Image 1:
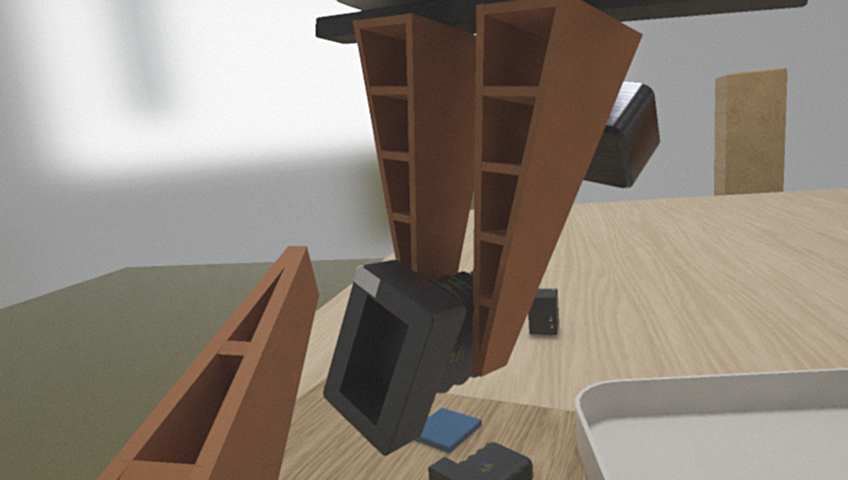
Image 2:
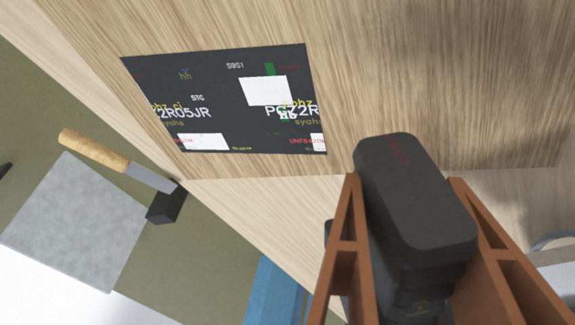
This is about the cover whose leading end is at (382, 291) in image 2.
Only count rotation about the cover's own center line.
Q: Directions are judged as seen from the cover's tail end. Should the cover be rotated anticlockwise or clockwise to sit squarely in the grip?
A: Clockwise
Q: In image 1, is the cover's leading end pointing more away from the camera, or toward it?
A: Toward
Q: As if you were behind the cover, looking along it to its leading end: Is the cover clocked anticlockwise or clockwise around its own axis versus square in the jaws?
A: Anticlockwise
